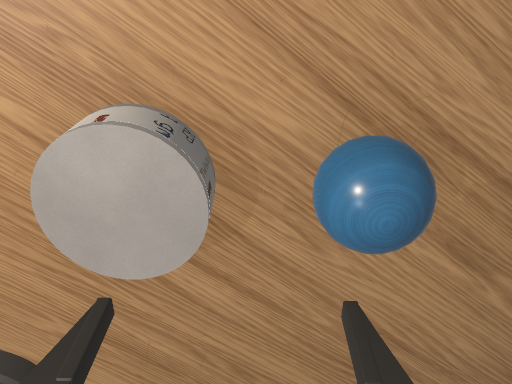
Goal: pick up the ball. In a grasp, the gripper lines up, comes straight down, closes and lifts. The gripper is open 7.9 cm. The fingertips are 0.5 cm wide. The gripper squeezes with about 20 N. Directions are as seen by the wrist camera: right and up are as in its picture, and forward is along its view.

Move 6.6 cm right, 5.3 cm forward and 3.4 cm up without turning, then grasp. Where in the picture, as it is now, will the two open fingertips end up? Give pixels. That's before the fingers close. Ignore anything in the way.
[290, 202] and [456, 205]

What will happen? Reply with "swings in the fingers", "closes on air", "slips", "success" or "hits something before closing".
success
